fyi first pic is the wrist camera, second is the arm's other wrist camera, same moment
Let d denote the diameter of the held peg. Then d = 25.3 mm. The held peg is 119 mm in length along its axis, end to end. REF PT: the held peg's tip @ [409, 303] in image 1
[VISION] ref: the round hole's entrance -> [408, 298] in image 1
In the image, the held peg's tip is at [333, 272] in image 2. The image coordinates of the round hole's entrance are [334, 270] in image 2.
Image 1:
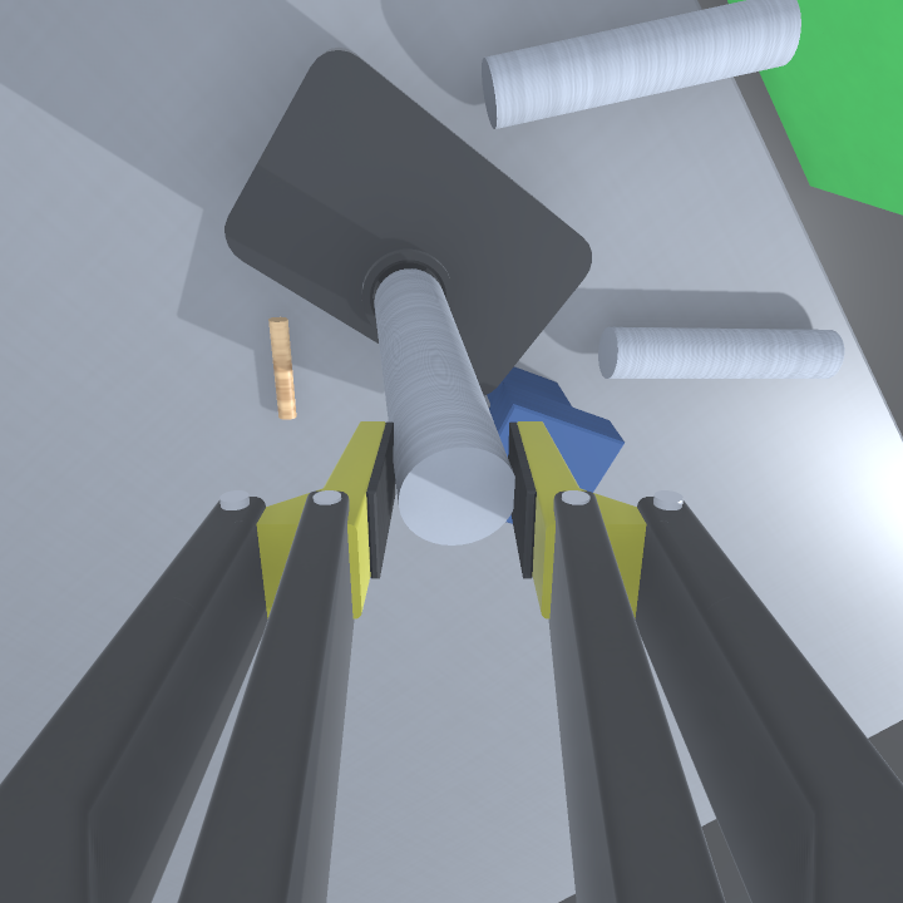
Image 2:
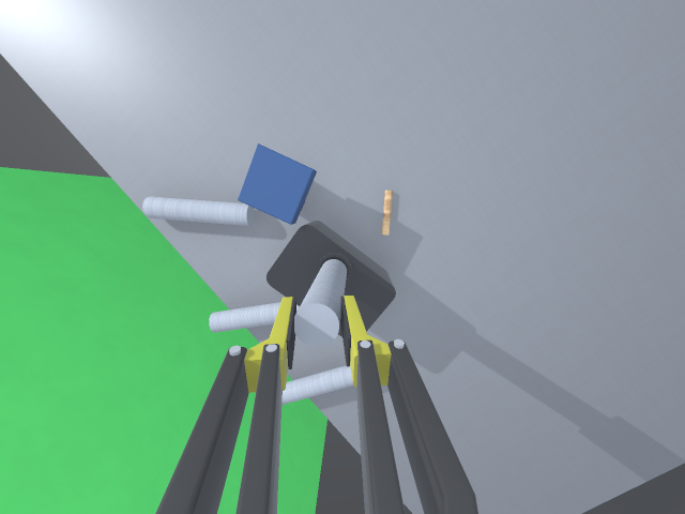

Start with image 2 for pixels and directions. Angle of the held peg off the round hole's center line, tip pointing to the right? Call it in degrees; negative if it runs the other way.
0
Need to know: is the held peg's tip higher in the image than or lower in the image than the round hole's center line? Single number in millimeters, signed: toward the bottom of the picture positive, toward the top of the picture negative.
0.0
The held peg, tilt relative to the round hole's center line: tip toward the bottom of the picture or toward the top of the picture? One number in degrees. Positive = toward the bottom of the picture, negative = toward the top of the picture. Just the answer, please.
0
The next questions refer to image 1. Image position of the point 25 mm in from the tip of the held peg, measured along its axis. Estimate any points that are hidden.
[416, 329]
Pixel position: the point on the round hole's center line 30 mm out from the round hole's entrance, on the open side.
[416, 328]
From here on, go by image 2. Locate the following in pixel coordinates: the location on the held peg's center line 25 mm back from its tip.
[331, 278]
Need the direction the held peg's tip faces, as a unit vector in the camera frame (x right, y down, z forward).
[0.05, -0.19, 0.98]
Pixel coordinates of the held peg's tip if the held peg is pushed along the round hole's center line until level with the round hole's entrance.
[334, 270]
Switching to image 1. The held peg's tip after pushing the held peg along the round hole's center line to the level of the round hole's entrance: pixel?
[408, 298]
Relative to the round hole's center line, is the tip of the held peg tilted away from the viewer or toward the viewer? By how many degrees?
0°
